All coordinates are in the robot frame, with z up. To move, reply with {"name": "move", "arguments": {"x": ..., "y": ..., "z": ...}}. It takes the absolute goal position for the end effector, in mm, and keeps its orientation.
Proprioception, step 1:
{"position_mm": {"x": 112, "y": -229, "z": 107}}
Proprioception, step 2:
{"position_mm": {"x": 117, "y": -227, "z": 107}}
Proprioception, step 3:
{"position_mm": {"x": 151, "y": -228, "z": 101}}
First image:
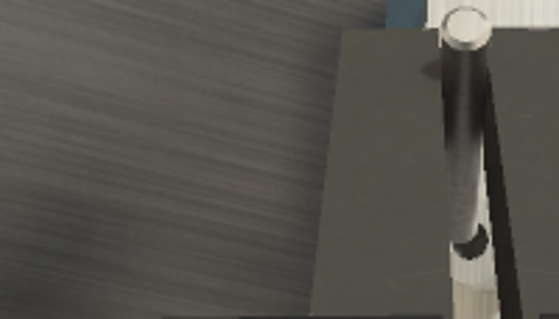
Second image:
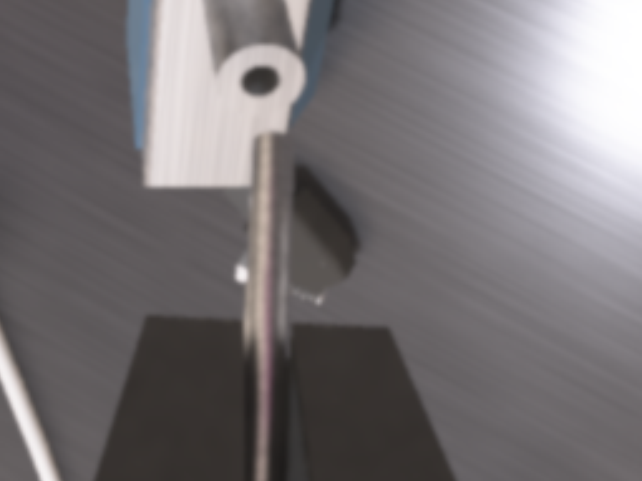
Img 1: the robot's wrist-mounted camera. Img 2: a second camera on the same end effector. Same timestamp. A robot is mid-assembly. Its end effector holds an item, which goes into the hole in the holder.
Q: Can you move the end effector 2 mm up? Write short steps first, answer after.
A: Now at {"x": 151, "y": -228, "z": 101}
Move by {"x": 0, "y": 0, "z": 2}
x: 151 + 0 = 151
y: -228 + 0 = -228
z: 101 + 2 = 103
=> {"name": "move", "arguments": {"x": 151, "y": -228, "z": 103}}

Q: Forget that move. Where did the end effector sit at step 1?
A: {"x": 112, "y": -229, "z": 107}

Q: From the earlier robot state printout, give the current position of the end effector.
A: {"x": 151, "y": -228, "z": 101}
